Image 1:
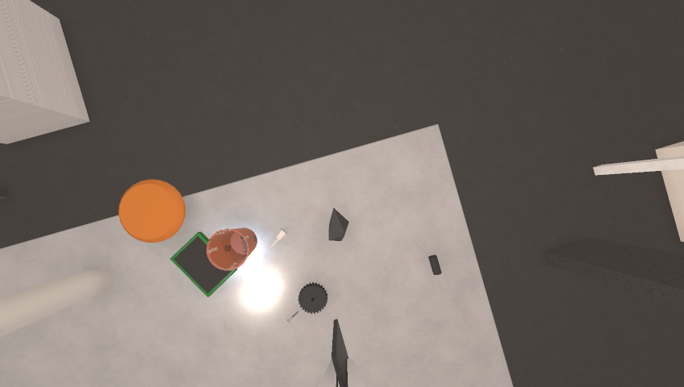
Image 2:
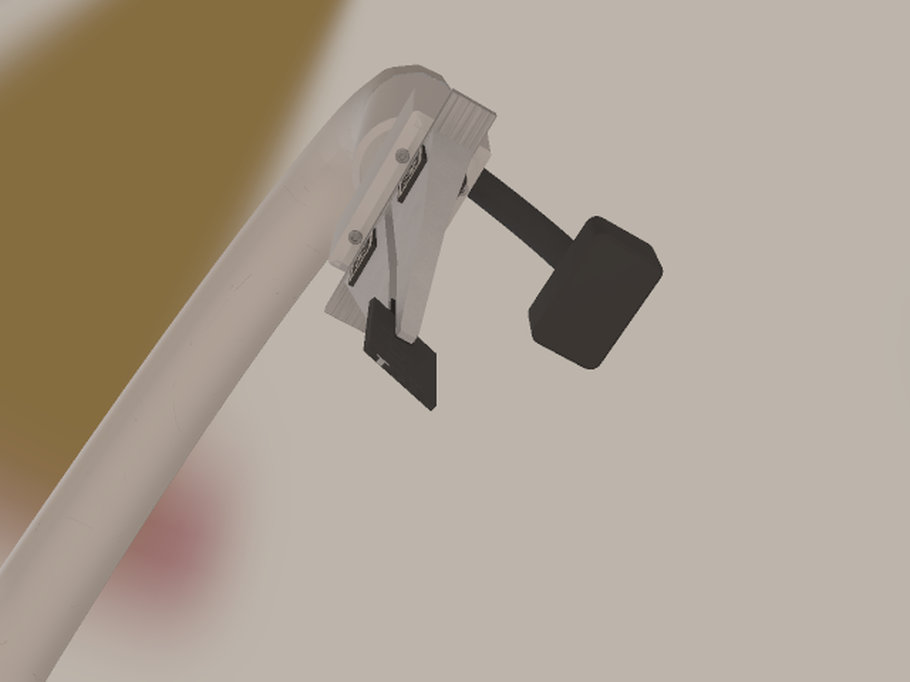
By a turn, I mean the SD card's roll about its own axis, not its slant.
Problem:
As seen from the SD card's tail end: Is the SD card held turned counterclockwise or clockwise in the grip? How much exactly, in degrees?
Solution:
Counterclockwise, 16 degrees
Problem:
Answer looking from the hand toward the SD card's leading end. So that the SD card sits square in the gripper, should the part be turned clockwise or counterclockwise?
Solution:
Clockwise
